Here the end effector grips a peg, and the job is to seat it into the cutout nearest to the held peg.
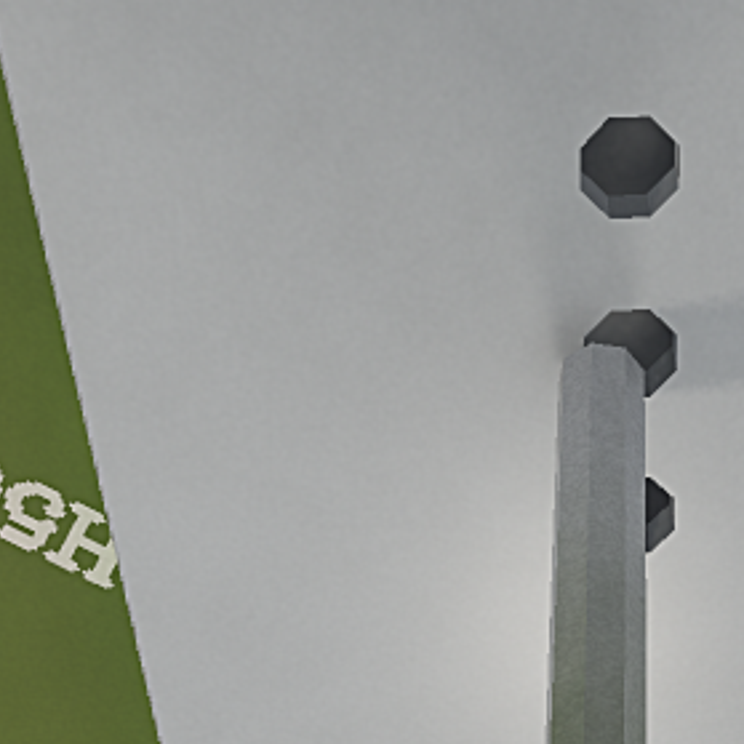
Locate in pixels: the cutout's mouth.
(630, 354)

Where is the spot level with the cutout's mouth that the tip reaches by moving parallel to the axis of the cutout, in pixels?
(600, 363)

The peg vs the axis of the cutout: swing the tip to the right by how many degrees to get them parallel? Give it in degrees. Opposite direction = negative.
-4

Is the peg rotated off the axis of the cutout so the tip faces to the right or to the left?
Right

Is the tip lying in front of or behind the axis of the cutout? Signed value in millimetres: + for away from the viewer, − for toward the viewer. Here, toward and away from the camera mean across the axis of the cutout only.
0.5

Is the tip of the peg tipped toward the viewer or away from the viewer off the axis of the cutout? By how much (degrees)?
13° toward
